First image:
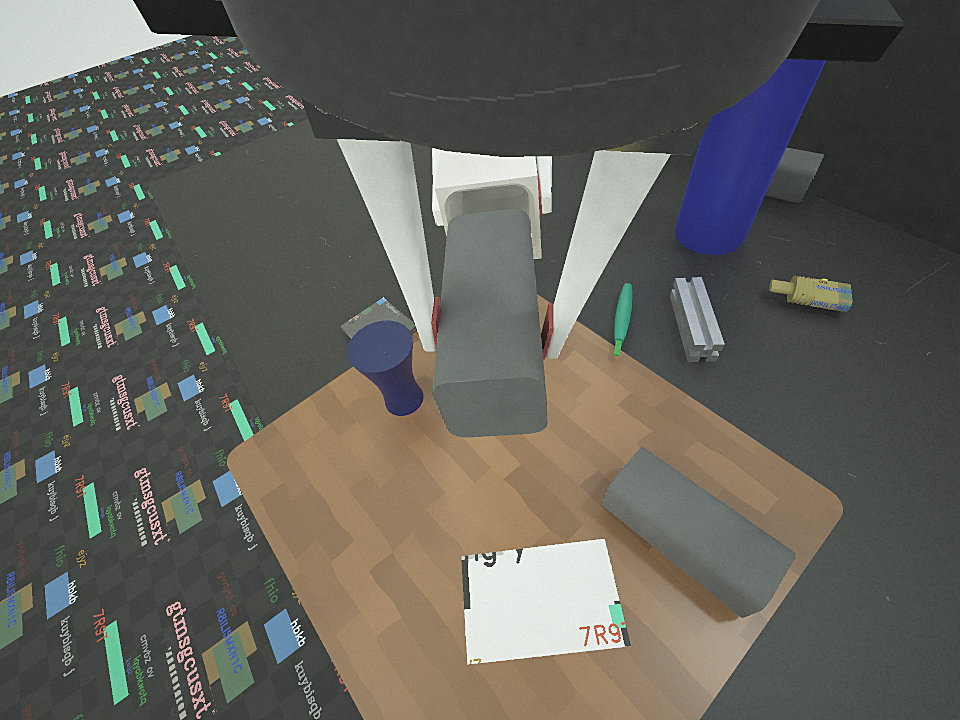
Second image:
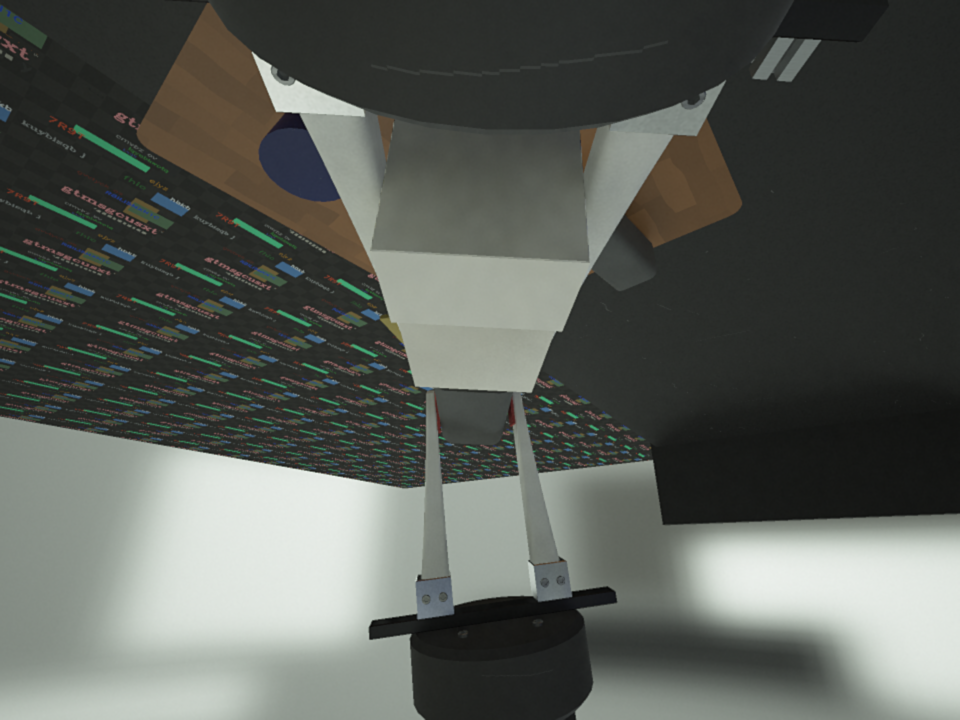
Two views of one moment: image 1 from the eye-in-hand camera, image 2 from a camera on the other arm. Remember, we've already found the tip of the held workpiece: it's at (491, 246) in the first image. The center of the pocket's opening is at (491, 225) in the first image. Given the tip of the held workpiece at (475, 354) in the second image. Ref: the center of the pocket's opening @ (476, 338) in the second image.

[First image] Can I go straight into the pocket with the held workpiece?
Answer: Yes. It's lined up and straight, so push it straight in.

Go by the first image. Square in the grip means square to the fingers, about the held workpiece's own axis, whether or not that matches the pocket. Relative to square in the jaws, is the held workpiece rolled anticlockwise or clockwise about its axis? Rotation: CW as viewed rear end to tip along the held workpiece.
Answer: Anticlockwise
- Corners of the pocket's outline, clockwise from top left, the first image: (445, 195), (528, 185), (533, 252), (460, 260)
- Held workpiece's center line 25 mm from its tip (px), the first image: (492, 284)
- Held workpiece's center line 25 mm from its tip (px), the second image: (474, 376)
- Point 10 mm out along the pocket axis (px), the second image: (475, 349)
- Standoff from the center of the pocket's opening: 15.0 mm
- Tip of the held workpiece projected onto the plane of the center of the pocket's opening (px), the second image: (476, 338)
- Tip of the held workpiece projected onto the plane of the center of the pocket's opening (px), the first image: (491, 225)
